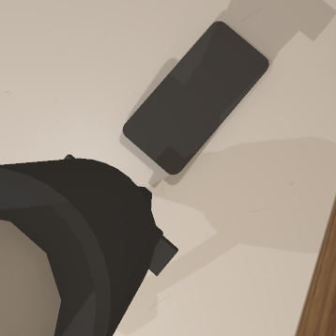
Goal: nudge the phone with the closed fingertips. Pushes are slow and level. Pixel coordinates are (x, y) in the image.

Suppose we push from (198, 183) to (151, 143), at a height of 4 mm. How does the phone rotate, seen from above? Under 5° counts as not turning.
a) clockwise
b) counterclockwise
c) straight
a
